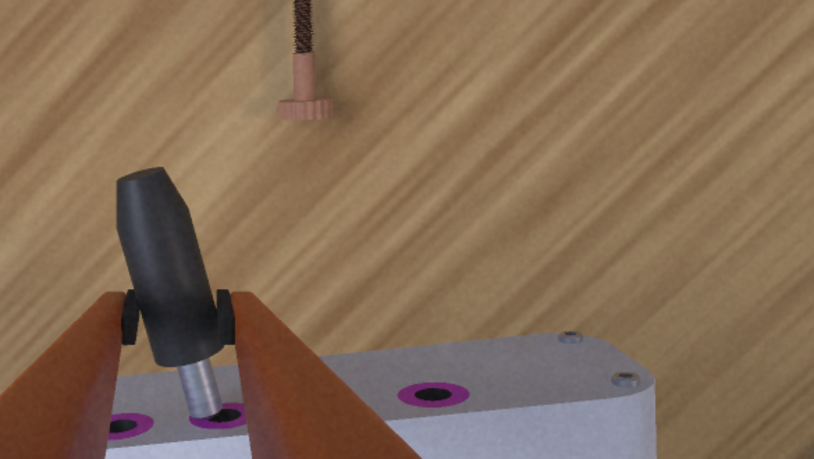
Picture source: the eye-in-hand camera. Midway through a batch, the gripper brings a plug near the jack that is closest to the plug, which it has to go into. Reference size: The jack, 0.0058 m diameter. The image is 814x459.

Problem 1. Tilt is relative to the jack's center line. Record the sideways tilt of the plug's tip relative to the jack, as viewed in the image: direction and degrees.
Right, 9°
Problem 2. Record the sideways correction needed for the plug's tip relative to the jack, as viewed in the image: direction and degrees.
Left, 9°
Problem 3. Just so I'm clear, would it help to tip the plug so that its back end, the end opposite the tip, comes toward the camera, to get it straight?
No
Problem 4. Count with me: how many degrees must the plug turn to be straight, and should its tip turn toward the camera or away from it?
2 degrees, toward the camera.
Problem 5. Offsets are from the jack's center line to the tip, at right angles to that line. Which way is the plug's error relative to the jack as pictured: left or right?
Left
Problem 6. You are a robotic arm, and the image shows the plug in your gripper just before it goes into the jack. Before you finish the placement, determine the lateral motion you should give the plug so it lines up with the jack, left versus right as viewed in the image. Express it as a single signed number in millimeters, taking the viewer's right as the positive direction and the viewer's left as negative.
+3 mm
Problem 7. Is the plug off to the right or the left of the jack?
It's off to the left.
